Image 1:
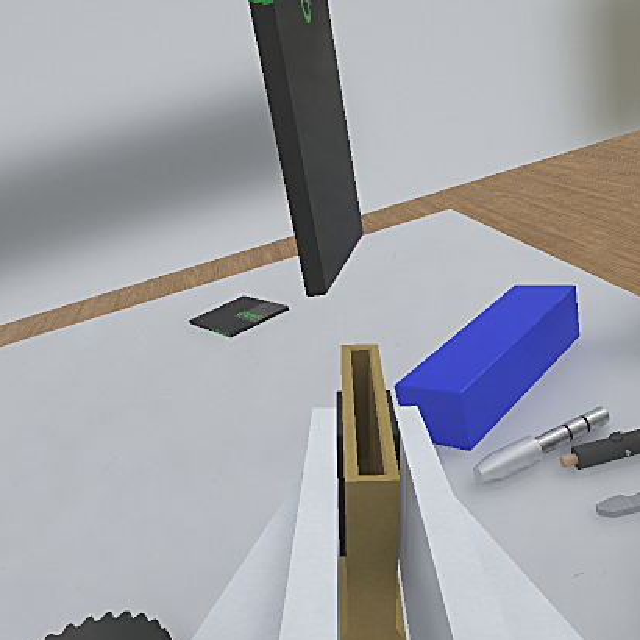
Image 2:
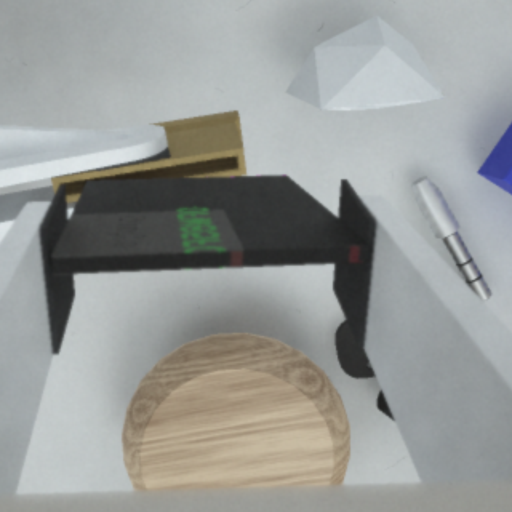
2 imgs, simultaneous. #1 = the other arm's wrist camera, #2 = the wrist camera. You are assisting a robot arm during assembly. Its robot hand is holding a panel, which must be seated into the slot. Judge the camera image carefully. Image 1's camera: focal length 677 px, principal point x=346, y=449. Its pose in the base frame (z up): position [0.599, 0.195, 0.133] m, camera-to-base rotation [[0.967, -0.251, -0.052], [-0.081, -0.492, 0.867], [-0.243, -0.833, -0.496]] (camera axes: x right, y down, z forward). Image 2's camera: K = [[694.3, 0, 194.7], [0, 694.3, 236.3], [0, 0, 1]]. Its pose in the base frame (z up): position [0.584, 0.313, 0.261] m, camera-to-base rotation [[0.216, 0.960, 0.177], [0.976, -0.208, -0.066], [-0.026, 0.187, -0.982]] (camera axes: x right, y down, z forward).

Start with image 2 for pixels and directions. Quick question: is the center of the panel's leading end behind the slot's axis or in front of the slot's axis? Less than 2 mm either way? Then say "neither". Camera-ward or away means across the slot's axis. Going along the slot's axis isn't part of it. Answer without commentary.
In front
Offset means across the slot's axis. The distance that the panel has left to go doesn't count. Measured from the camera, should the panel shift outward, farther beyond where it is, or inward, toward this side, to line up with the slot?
Outward
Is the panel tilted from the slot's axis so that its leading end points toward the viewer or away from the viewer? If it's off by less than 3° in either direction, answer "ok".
Away
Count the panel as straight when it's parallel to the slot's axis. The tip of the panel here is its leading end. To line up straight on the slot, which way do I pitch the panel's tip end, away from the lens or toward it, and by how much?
Toward the lens, 9°
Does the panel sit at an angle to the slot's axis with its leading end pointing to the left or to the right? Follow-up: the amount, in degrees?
Left, 2°
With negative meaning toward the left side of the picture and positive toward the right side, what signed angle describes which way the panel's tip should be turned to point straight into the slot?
+2°
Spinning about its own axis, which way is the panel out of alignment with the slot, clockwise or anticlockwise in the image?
It's out clockwise.
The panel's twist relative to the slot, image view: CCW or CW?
CW
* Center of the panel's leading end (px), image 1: x=340, y=260
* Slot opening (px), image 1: x=364, y=399
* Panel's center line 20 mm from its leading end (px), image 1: x=317, y=123
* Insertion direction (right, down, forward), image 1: [0.02, 0.87, 0.49]
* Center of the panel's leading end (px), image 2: x=187, y=183
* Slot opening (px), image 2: x=149, y=176
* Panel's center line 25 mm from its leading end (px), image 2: x=195, y=206
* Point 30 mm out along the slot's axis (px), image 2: x=144, y=221
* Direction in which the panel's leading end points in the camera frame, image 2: [-0.07, -0.25, 0.97]
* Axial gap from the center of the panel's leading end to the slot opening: 19.6 mm
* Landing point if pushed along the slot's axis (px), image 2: x=186, y=157
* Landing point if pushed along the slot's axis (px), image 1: x=342, y=374
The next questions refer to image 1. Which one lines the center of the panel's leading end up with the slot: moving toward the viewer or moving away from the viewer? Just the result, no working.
Toward
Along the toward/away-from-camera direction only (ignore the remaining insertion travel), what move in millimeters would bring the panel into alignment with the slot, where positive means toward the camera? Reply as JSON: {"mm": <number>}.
{"mm": 10.1}
